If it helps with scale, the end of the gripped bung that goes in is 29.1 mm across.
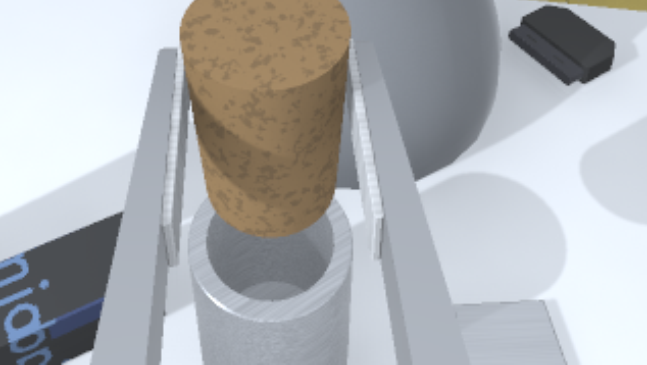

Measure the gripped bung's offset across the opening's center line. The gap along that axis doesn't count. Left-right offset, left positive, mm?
-1 mm
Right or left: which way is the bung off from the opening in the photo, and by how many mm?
Right, 1 mm
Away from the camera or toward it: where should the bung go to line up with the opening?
Away from it
